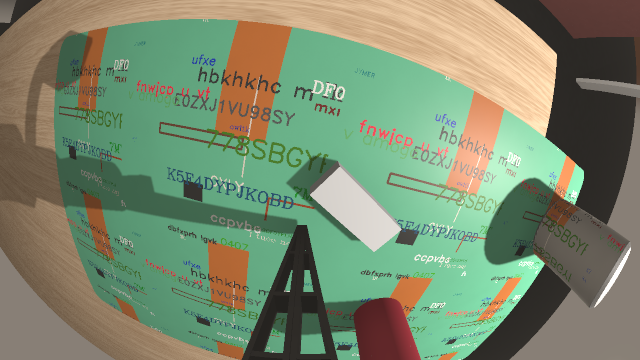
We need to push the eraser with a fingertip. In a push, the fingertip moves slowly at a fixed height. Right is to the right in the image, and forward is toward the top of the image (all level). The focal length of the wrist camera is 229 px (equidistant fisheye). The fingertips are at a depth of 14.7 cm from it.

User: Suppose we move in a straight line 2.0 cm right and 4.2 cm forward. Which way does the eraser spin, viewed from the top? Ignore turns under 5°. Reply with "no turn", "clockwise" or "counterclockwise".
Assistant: clockwise
